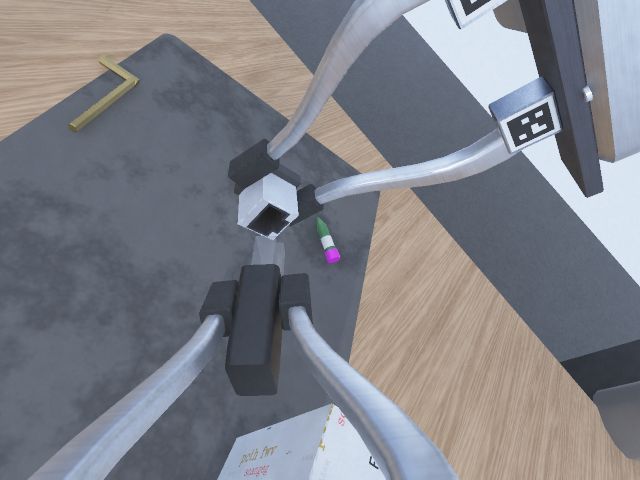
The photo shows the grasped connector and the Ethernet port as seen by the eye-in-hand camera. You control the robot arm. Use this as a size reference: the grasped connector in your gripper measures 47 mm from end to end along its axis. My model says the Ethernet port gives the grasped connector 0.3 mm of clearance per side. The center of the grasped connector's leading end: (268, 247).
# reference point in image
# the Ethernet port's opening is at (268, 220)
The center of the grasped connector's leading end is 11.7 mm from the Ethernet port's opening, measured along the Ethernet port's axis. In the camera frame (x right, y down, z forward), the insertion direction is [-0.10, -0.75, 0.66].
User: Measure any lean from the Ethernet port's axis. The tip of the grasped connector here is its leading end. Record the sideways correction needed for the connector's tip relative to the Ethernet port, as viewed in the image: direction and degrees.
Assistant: Left, 5°
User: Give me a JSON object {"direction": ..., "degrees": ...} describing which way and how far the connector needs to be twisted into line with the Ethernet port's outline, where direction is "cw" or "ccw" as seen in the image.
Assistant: {"direction": "cw", "degrees": 43}
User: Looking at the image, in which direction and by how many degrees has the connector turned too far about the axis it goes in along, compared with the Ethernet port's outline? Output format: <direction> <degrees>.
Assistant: counterclockwise 43
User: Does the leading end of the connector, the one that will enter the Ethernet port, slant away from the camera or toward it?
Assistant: away
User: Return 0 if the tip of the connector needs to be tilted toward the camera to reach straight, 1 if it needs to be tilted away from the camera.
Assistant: 0
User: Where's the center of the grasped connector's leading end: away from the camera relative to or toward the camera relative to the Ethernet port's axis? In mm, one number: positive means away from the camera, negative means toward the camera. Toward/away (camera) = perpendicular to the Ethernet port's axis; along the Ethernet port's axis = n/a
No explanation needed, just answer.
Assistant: 1.2
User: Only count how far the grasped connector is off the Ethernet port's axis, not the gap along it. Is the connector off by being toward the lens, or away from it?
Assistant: Away from the lens, 1.2 mm.
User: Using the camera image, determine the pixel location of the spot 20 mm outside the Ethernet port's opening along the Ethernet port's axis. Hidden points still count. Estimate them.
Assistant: (268, 264)
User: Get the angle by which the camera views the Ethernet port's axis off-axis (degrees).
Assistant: 45°
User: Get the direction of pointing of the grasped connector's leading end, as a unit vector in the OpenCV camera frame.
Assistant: [-0.01, -0.70, 0.72]
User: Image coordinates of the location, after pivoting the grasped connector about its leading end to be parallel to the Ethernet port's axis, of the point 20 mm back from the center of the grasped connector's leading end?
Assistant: (268, 297)
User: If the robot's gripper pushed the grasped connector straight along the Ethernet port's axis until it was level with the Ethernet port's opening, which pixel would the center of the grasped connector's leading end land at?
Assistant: (267, 223)
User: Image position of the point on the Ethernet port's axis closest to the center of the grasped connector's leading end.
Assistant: (268, 245)
